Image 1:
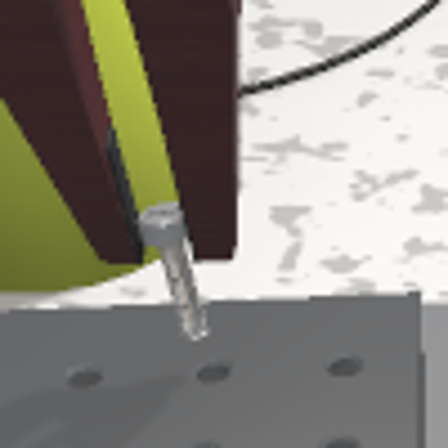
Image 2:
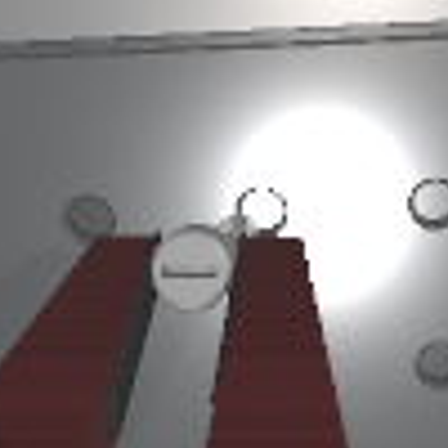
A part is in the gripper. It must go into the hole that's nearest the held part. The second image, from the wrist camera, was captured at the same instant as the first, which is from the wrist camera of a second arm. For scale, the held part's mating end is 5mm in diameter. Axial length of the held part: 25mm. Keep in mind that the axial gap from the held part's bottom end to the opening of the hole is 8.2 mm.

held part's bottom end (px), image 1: [195, 334]
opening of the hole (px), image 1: [213, 370]
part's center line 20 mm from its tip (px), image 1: [169, 236]
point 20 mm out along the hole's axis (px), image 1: [198, 280]
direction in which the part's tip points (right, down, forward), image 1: [0.18, 0.84, 0.51]
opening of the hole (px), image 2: [261, 212]
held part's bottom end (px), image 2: [240, 230]
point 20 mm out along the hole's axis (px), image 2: [247, 259]
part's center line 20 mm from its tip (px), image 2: [200, 263]
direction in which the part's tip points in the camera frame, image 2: [0.13, -0.10, 0.99]
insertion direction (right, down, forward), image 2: [0.00, -0.21, 0.98]
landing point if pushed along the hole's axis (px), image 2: [246, 212]
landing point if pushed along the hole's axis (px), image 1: [201, 370]

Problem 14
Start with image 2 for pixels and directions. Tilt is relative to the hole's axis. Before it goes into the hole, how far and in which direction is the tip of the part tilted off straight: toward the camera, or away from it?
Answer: 4° away from the camera

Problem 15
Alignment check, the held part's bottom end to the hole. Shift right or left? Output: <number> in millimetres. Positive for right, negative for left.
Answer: 2.1

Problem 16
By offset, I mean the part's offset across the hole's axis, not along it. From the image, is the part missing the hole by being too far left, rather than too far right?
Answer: Yes

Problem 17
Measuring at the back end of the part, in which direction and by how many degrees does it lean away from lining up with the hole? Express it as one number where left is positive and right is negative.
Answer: +9°
